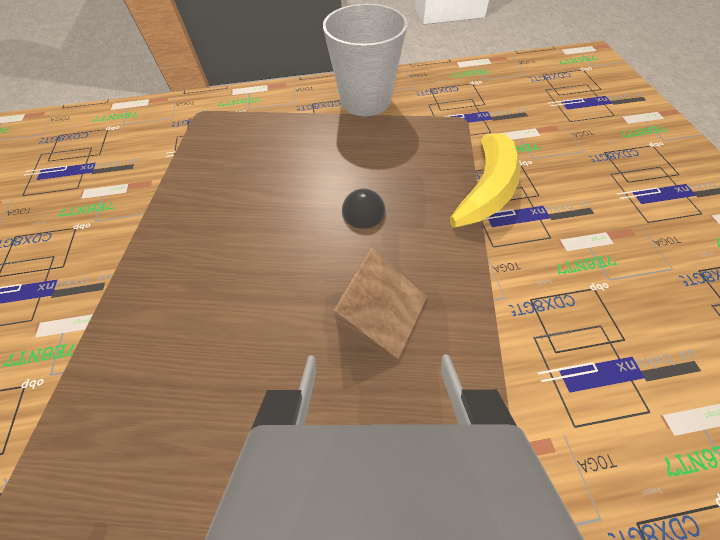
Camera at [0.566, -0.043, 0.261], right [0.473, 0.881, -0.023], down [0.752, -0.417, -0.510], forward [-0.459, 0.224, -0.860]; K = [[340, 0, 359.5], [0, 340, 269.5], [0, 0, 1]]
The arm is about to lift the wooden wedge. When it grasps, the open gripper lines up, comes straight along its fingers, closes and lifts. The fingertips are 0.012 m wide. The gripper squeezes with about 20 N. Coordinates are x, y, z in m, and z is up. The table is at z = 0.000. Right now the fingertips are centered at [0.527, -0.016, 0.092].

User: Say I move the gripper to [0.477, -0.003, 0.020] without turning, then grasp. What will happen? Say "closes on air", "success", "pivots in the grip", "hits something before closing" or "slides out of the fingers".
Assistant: slides out of the fingers
